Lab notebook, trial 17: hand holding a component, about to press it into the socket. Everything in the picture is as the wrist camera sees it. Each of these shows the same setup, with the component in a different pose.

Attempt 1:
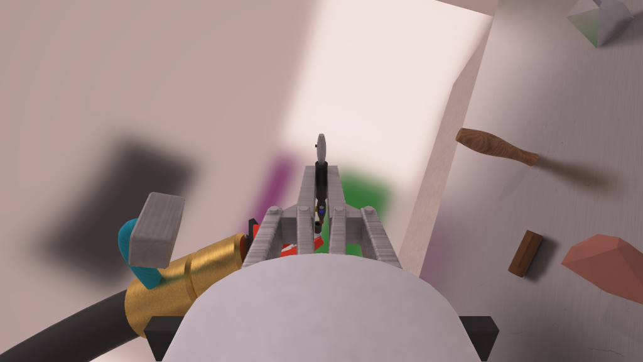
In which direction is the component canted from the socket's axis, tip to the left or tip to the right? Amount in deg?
3.3° right
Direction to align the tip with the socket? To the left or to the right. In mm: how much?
3 mm left
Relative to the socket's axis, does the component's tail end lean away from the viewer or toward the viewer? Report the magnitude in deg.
2.9° toward

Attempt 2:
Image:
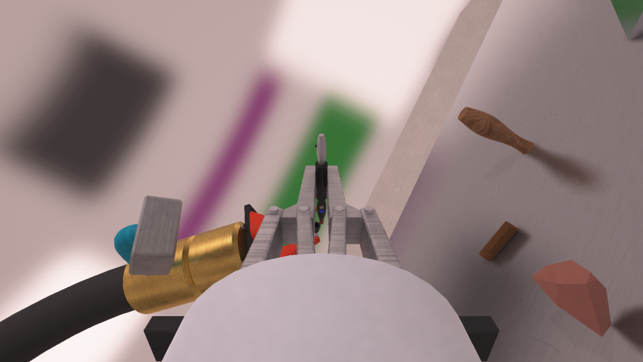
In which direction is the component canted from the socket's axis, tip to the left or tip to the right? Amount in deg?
12.9° right
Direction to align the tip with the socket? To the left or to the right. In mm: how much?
4 mm left
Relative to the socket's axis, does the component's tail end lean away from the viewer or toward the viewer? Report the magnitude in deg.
9.2° away

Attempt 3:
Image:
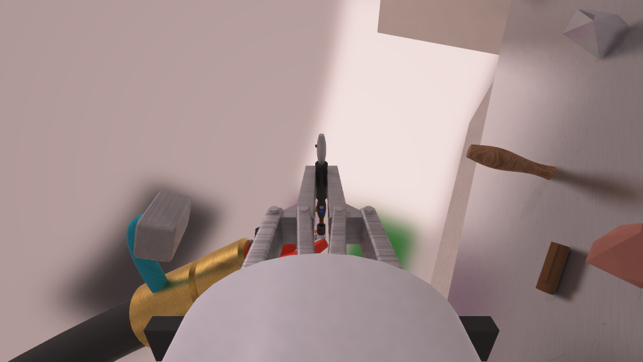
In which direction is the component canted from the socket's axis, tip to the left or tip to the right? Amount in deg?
0.1° right
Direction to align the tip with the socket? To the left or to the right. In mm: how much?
0 mm
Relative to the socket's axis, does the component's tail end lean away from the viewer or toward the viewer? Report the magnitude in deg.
11.4° toward

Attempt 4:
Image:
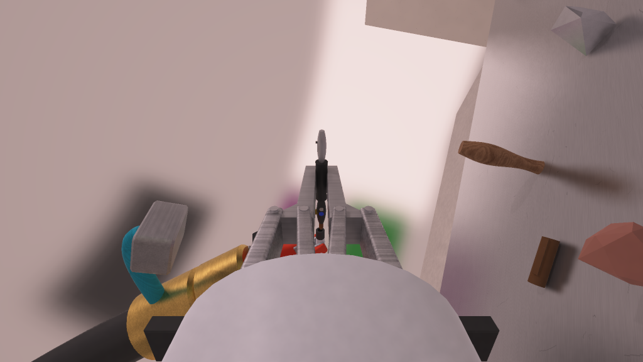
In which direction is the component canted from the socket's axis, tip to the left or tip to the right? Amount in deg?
0.3° left
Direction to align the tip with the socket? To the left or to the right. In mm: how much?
1 mm left
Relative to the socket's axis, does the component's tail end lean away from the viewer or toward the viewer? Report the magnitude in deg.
2.8° toward

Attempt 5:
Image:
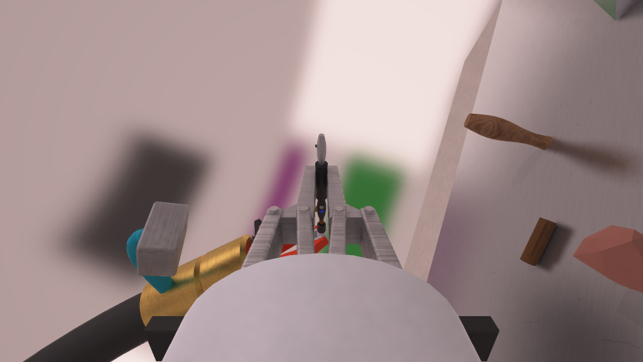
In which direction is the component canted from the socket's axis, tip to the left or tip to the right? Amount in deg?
0.0°
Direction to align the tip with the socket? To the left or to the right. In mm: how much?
0 mm
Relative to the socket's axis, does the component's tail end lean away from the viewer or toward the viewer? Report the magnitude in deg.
0.0°

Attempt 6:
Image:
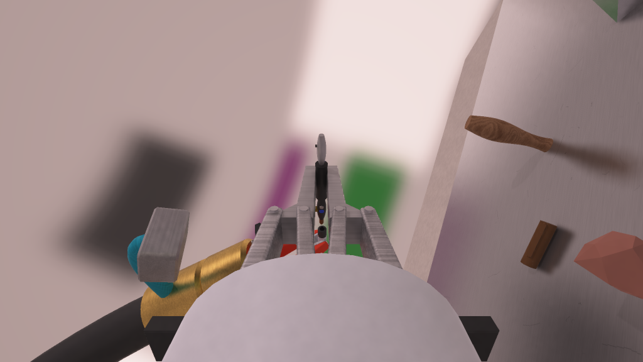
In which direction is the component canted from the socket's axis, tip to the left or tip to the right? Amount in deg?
0.0°
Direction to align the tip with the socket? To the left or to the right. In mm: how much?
1 mm right
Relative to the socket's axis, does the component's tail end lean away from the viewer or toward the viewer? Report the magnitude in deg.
0.3° away

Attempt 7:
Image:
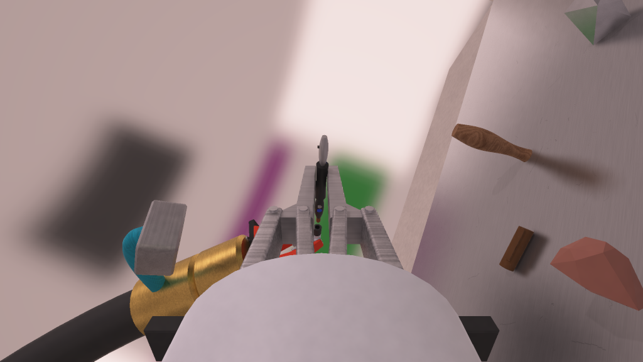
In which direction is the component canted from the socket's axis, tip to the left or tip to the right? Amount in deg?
0.7° right
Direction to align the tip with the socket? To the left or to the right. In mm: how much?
0 mm
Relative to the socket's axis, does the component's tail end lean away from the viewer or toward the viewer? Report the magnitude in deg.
2.0° toward

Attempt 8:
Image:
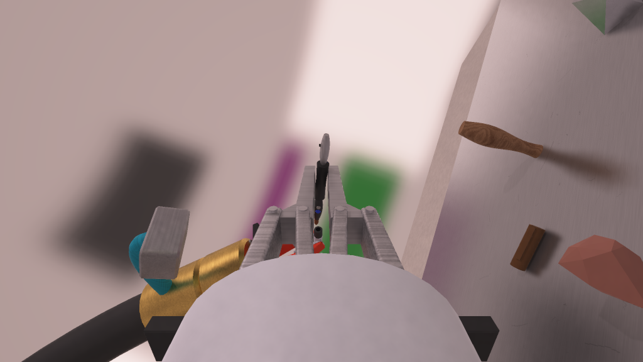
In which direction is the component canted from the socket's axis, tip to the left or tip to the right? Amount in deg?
3.9° left
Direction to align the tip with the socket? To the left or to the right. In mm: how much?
2 mm right
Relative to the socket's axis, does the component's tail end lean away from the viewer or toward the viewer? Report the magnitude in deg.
0.7° away
